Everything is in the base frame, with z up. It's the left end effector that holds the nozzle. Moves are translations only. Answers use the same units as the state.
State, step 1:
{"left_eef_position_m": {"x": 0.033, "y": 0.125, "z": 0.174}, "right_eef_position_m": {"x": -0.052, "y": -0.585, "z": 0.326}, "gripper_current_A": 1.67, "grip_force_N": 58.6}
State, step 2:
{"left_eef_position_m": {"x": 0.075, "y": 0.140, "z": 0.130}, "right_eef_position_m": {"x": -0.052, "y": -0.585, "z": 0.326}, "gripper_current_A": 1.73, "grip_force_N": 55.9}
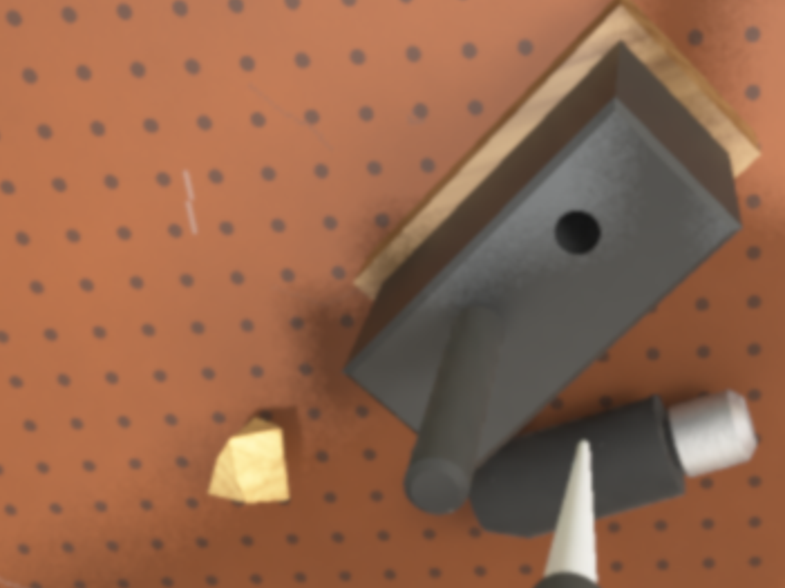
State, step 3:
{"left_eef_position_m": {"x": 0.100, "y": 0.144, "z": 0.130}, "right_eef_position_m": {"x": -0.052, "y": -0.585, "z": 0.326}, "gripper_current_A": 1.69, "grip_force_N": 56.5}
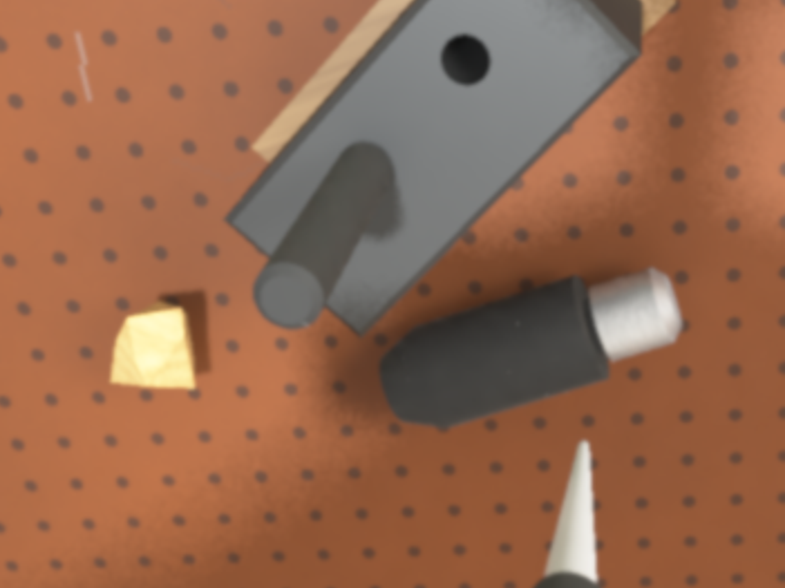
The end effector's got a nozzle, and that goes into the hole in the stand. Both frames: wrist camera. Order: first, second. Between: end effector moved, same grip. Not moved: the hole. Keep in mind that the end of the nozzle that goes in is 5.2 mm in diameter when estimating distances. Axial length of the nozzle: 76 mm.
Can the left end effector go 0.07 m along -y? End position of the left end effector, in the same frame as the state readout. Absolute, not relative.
{"x": 0.100, "y": 0.074, "z": 0.130}
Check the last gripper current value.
1.69 A
